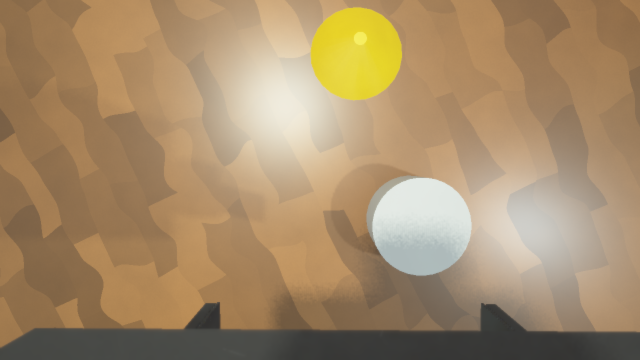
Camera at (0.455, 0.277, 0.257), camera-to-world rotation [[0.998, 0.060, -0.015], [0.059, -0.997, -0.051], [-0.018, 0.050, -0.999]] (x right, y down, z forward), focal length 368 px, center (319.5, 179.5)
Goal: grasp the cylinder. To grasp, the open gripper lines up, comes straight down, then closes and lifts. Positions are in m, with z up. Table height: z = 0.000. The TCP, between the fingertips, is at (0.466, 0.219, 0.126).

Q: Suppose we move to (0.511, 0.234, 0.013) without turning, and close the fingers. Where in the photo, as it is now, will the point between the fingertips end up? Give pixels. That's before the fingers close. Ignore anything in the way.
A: (407, 231)

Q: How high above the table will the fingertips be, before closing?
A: 0.013 m

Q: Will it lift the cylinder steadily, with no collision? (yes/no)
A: yes

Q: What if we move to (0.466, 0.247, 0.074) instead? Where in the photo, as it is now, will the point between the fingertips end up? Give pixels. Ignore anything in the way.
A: (346, 223)

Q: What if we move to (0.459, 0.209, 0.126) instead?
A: (327, 349)
